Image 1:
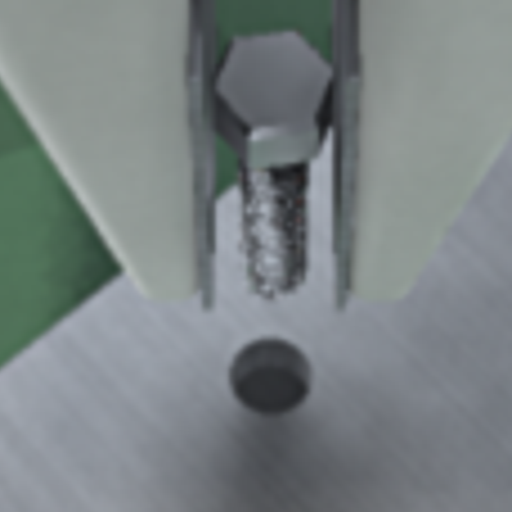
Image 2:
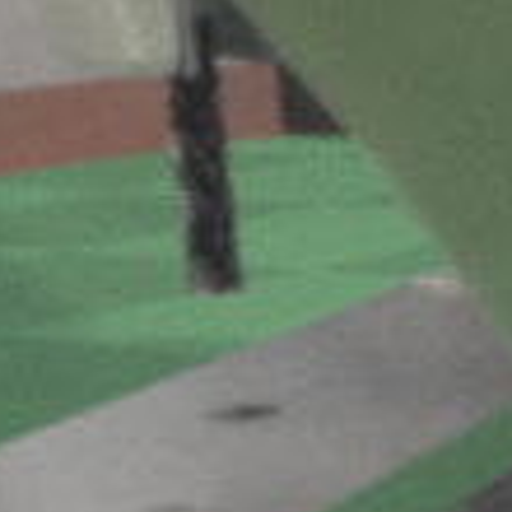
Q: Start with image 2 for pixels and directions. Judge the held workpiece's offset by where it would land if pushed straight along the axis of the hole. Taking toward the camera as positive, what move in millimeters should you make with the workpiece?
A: 3.2 mm
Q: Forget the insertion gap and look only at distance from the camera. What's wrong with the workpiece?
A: Too far from the camera.
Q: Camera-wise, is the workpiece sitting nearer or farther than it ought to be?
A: farther
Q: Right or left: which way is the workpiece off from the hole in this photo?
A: It's off to the left.
